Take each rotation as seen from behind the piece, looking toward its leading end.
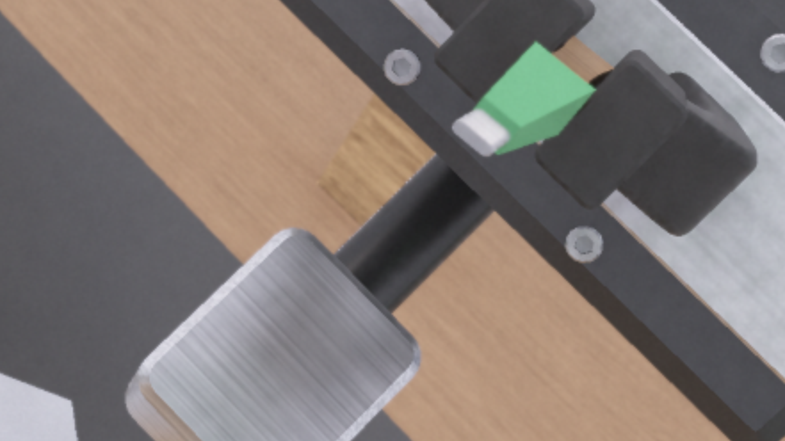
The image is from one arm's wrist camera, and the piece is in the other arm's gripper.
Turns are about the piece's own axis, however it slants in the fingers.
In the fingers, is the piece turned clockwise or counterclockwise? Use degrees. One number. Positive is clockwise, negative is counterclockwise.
5
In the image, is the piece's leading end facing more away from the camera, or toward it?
toward
